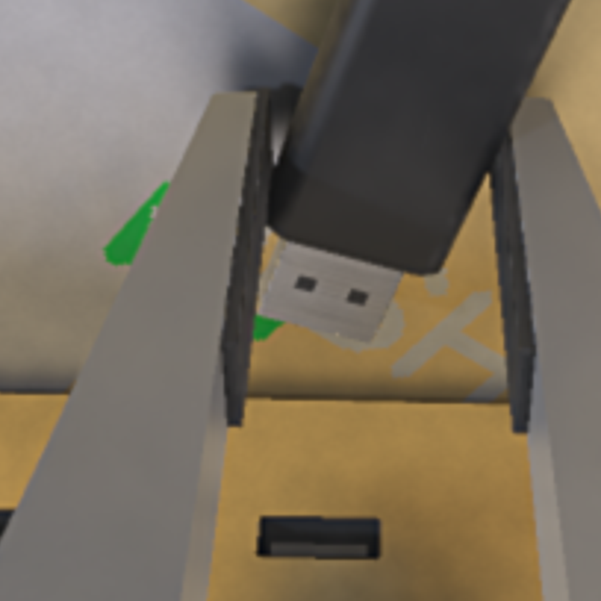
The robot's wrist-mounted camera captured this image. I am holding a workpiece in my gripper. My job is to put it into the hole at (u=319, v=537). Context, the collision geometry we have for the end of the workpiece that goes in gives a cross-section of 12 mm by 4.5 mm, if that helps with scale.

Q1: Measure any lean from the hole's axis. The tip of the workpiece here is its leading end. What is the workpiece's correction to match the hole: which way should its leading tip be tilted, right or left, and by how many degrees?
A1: Right, 18 degrees
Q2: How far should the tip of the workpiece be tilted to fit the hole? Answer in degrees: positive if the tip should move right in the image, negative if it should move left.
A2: +18°
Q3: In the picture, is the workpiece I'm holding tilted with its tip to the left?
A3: Yes
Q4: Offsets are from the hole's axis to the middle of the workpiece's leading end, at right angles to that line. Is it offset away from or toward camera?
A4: Away
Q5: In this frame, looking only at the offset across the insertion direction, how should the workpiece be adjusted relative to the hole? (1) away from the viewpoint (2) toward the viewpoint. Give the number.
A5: 2
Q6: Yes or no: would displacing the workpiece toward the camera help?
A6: Yes
